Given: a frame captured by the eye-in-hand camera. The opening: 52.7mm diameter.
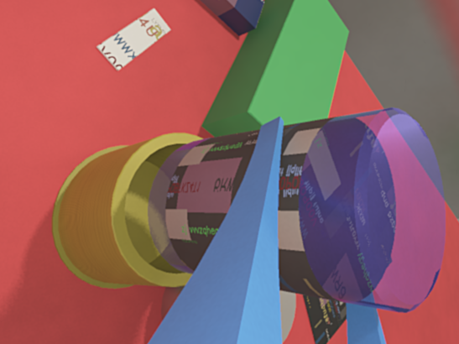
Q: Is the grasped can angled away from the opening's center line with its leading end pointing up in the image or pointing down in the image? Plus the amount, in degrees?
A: 5° up
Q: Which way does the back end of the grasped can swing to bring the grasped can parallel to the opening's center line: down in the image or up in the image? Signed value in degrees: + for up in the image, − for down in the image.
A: 5
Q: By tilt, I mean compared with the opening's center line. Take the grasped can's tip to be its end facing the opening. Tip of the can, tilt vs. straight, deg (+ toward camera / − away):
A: -2°
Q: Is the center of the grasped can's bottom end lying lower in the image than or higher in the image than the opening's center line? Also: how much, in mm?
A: 0.5 mm lower
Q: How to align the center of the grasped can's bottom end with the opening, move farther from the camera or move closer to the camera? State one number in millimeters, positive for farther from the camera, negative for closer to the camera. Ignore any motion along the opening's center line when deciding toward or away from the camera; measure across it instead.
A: 0.3
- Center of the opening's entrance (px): (186, 205)
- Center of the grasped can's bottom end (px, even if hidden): (206, 203)
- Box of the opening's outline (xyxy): [125, 143, 233, 273]
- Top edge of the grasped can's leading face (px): (204, 144)
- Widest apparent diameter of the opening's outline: 130 px
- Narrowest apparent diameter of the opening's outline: 108 px
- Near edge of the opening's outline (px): (124, 213)
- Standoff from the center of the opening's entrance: 13.3 mm
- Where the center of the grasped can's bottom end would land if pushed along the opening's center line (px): (185, 206)
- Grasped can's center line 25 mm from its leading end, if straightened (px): (251, 197)
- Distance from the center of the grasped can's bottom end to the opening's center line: 0.6 mm
